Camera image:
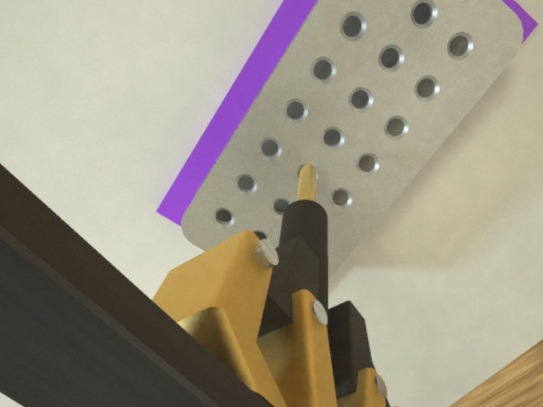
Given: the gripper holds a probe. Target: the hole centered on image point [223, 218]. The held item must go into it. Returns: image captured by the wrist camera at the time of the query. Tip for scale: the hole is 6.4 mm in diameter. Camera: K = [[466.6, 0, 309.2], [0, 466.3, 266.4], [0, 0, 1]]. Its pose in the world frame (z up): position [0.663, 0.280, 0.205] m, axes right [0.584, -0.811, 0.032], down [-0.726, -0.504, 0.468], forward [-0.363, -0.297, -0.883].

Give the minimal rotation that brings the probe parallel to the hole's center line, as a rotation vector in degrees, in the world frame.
[-3, 10, 0]
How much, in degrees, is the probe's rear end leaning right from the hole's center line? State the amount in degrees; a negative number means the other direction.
-1
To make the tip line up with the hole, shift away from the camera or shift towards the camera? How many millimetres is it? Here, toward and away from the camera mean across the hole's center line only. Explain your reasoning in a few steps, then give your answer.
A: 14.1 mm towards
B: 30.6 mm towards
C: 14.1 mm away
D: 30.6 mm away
Tip at (309, 162), hole at (223, 218)
Gap along the axis ≈ 9.0 mm
Pushed straight in, it lands at (308, 155)
Its miss has a component of 77.1 px towards the camera
Scale that way ≈ 2.52 px/mm
Offset = 77.1 / 2.52 = 30.6 mm
=> D
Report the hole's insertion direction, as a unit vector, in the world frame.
[0.00, 0.00, -1.00]
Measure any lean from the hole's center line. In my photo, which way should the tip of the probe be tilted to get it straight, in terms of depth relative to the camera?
Away from the camera
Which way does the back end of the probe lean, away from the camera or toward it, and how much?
Away from the camera, 11 degrees.
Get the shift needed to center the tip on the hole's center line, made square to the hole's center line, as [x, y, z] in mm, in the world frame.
[-39.3, 12.8, 0.0]
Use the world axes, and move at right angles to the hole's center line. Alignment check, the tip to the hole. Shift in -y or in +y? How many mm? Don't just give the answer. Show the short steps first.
Move right ≈ -27.7 mm, along [0.41, -0.91, 0.00]
Move away from the camera ≈ 30.6 mm, along [-0.91, -0.41, 0.00]
y: -27.7 × -0.91 + 30.6 × -0.41 = 12.7 mm
=> +y, 12.7 mm
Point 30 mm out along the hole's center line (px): (211, 252)
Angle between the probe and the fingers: 0°
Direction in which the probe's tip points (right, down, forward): [0.03, -0.61, 0.79]
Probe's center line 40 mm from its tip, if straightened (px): (313, 201)
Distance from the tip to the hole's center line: 41.3 mm
